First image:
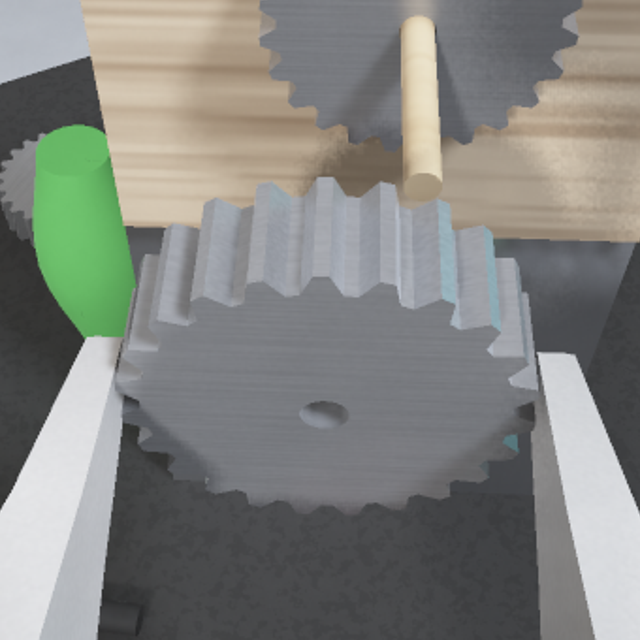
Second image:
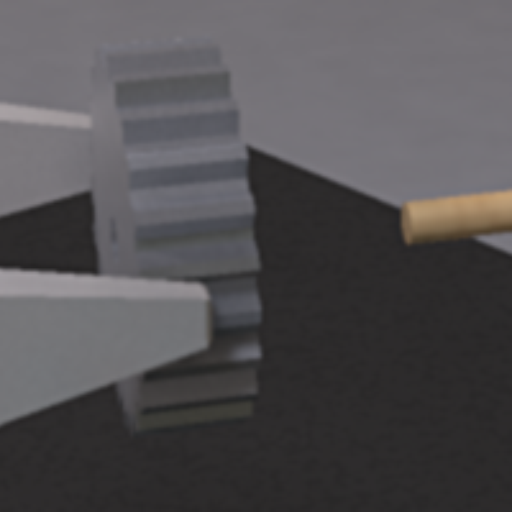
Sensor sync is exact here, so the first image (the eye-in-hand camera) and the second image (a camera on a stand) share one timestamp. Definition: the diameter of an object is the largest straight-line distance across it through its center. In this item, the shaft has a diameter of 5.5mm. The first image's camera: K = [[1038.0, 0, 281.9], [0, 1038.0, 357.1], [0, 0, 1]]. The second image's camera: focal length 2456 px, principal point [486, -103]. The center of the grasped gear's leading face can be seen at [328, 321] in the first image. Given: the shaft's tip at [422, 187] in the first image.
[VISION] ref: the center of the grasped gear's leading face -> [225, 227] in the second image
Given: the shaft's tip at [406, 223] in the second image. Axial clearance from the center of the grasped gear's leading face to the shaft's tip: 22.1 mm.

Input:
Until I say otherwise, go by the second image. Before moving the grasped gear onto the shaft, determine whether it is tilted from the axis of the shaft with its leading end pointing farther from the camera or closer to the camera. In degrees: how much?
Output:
0.0°
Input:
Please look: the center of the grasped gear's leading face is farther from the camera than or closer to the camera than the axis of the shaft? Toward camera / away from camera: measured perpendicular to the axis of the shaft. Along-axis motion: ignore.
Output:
Farther
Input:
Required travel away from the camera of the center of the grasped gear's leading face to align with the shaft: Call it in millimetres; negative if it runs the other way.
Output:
-13.0
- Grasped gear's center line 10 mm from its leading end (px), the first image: [325, 382]
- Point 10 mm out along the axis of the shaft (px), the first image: [424, 238]
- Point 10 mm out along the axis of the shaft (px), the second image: [332, 231]
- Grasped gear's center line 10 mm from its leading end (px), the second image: [151, 235]
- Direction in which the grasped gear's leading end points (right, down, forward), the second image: [0.96, -0.07, 0.26]
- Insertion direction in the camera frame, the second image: [0.96, -0.07, 0.26]
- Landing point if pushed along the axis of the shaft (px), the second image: [384, 210]
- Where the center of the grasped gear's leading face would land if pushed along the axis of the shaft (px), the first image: [332, 202]
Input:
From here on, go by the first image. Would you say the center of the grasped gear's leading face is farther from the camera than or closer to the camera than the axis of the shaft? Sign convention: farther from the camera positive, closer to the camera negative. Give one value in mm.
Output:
+2.8
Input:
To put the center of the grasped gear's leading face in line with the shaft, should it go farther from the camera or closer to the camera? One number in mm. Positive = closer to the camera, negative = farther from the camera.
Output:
+2.8
